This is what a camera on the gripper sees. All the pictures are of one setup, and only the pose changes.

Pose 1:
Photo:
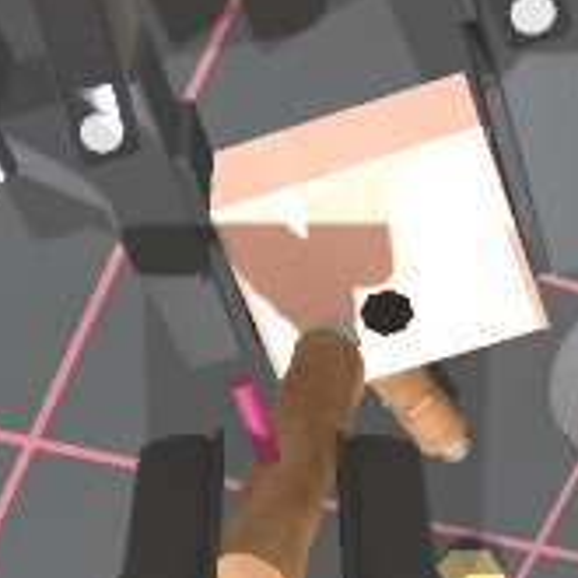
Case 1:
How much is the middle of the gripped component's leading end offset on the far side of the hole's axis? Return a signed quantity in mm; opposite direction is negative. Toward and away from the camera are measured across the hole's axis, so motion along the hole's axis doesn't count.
1
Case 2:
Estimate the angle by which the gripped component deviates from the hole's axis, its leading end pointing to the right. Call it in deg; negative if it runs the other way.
16
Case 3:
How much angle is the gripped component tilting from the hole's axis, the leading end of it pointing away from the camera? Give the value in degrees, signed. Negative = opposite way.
-5
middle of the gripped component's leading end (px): (340, 331)

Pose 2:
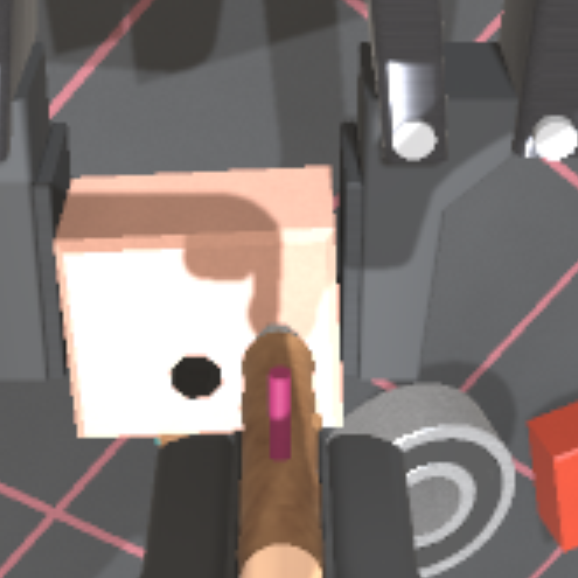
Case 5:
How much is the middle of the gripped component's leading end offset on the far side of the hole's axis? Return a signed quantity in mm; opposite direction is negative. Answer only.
-6
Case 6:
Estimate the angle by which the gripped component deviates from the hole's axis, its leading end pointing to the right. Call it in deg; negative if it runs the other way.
-1
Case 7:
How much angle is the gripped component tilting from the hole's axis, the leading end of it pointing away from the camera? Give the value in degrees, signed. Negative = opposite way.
-1
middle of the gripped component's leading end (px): (277, 337)

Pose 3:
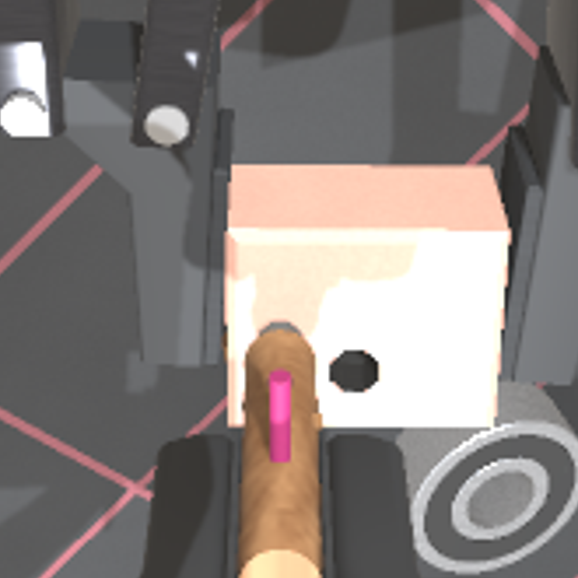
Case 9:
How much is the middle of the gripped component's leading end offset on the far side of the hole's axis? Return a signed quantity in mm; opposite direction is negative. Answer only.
-6
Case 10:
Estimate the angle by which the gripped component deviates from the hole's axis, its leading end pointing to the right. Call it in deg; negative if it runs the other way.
0
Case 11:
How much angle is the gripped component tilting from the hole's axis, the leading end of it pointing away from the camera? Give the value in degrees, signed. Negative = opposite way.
-2
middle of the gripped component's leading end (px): (280, 334)
